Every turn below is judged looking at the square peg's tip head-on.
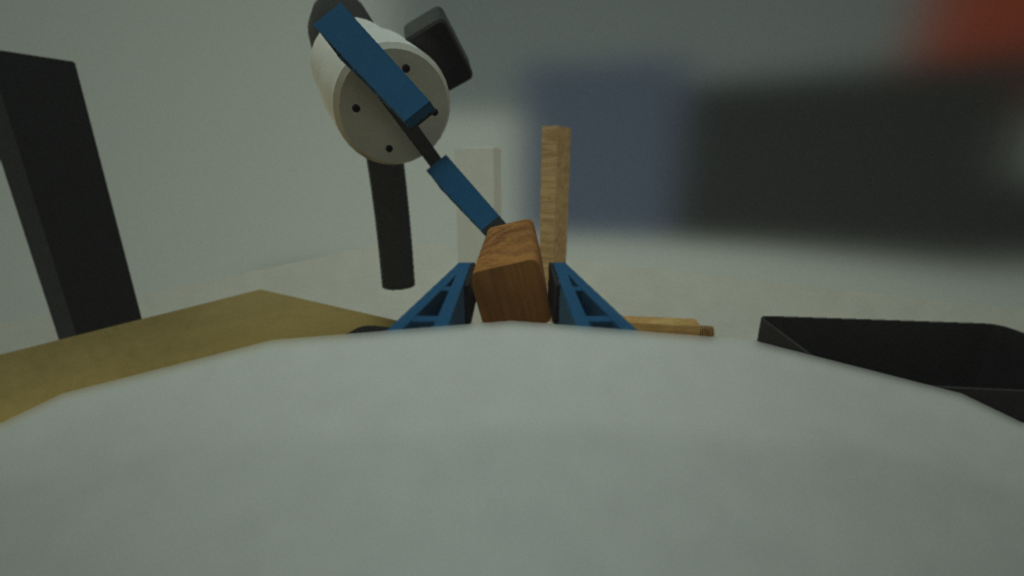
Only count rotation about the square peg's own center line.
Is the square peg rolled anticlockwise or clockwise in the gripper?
Clockwise

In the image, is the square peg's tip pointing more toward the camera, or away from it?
Away
